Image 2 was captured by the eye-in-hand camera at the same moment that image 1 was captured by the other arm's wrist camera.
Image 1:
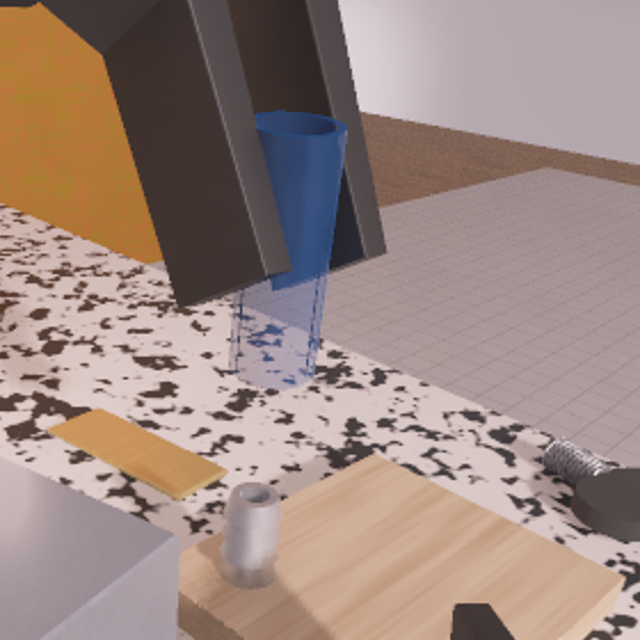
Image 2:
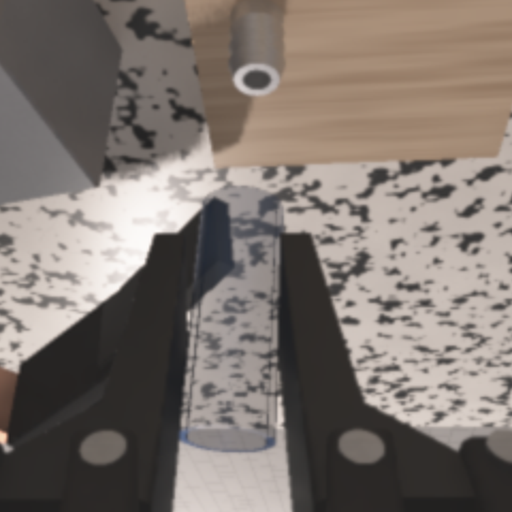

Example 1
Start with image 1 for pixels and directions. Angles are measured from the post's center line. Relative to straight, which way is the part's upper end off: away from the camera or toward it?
Its upper end is off toward the camera.

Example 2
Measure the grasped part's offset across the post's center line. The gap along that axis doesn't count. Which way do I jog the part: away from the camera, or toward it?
away

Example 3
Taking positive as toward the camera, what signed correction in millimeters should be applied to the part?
-4.4 mm

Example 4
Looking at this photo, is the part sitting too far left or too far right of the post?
It's sitting too far right.

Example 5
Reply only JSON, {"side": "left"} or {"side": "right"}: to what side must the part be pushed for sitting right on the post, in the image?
{"side": "left"}

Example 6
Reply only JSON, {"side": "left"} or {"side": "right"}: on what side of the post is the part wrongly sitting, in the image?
{"side": "right"}
